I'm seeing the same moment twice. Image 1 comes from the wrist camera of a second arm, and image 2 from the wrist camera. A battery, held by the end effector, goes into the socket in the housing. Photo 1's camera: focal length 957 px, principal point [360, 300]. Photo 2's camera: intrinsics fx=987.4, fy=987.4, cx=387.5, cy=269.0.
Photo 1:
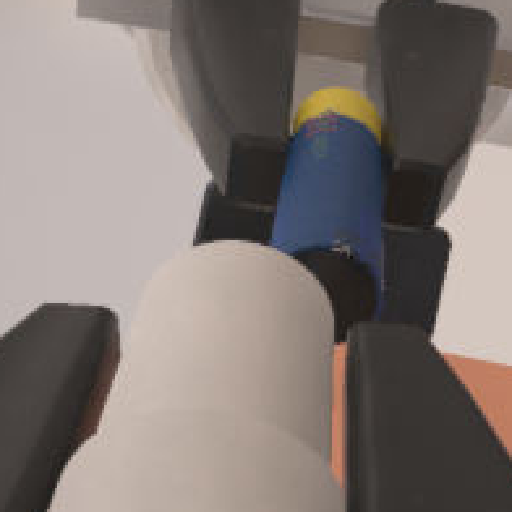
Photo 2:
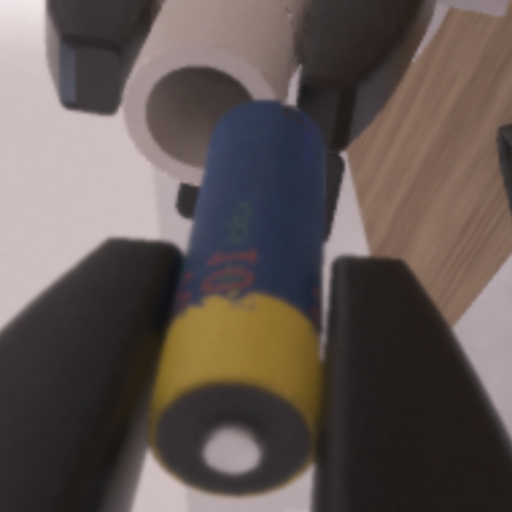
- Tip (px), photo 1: [322, 298]
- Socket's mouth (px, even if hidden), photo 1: [237, 323]
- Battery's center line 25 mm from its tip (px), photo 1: [331, 200]
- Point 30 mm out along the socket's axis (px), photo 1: [259, 196]
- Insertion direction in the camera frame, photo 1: [0.01, 0.55, -0.84]
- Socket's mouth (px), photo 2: [202, 118]
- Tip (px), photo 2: [268, 150]
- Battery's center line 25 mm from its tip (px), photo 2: [254, 267]
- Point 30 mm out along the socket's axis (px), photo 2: [164, 247]
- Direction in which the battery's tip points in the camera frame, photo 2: [-0.04, -0.58, 0.81]
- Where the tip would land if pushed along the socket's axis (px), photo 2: [273, 120]
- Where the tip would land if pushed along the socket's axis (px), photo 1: [320, 339]

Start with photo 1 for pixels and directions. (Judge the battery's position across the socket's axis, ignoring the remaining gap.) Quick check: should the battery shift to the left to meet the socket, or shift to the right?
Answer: It should shift to the left.

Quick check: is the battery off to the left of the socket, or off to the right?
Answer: It's off to the right.

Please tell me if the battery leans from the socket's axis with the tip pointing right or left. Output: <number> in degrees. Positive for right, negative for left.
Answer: -1.3

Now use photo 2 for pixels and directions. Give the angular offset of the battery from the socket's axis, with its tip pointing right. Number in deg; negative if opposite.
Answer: -1.3

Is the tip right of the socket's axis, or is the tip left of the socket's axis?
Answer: Right

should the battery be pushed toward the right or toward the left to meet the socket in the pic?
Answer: toward the left
